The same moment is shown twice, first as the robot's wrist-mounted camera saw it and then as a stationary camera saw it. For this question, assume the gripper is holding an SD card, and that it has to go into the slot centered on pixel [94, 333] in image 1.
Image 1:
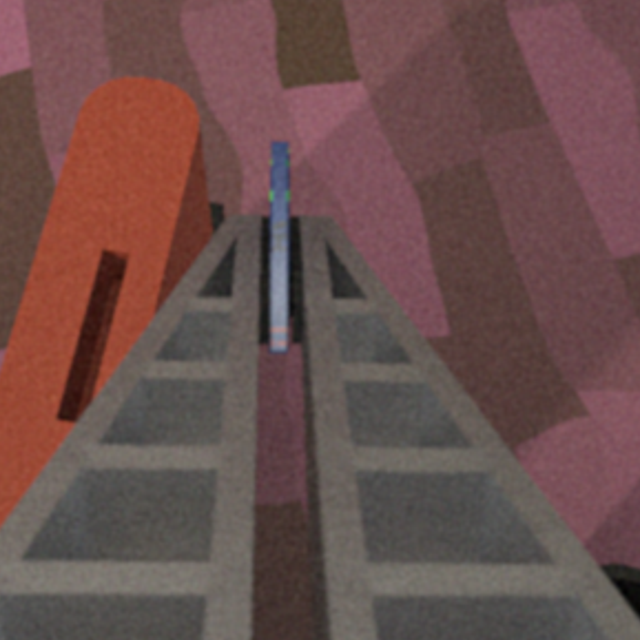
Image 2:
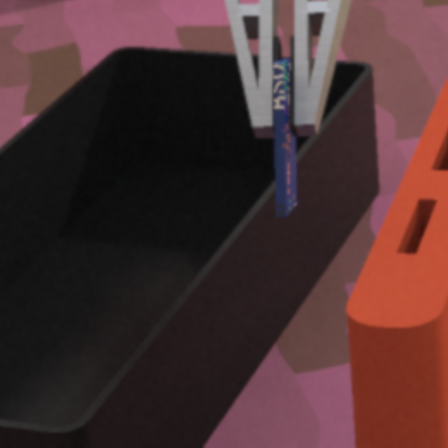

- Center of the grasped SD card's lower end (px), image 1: (282,256)
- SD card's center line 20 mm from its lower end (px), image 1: (280,250)
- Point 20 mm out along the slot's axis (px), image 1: (72,284)
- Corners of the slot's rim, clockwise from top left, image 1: (102,248), (130,253), (85,424), (55,419)
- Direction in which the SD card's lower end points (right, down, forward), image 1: [0.00, 0.14, 0.99]
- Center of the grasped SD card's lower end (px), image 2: (286,211)
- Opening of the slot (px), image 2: (417,225)
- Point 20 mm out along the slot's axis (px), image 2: (413,141)
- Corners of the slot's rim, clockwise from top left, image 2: (418,198), (437,199), (416,254), (396,253)
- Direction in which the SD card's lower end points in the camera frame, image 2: [0.02, 1.00, 0.02]
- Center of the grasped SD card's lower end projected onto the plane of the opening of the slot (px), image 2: (289,248)
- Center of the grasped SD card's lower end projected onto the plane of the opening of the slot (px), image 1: (281,278)

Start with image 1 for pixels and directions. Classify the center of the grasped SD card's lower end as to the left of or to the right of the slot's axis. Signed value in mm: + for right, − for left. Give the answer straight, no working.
28.5

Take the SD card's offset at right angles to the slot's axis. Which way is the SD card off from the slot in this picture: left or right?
right

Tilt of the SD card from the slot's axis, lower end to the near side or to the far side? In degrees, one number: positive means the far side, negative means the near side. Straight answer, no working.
19.3

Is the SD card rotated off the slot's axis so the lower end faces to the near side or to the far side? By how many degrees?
19.3° to the far side

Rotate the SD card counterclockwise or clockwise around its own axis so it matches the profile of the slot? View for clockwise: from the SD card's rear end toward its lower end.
Clockwise

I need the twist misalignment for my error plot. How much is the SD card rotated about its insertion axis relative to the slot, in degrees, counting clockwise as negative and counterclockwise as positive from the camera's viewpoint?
9.7°

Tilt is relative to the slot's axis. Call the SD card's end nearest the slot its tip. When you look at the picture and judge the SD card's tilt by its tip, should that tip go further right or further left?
The tip should go further left.

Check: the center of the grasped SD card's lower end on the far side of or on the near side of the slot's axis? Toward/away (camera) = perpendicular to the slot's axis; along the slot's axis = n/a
Far side

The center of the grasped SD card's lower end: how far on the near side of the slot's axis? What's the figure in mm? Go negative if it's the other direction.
-2.3

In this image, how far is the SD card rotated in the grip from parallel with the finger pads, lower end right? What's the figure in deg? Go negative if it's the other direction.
1.7
